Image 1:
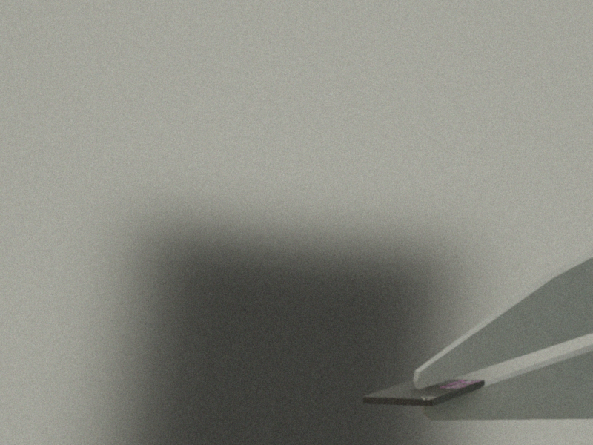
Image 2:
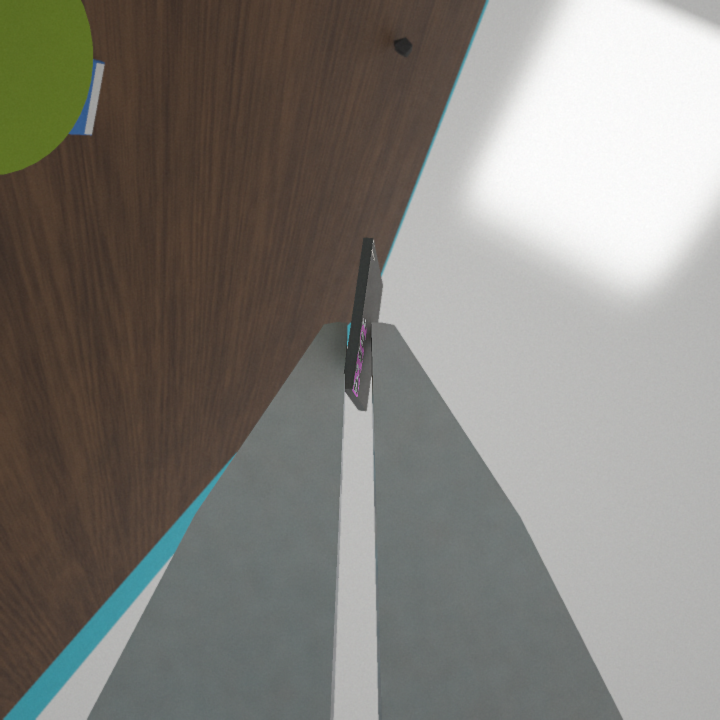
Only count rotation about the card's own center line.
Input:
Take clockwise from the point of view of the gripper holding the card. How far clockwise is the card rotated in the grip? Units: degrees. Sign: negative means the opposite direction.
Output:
-7
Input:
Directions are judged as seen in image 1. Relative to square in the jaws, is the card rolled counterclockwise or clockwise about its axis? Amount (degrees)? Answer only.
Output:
clockwise, 7°
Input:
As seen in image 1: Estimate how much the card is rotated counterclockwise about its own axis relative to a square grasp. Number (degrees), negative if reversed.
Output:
-7
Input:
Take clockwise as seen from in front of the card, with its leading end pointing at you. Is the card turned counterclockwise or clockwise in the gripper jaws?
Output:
clockwise
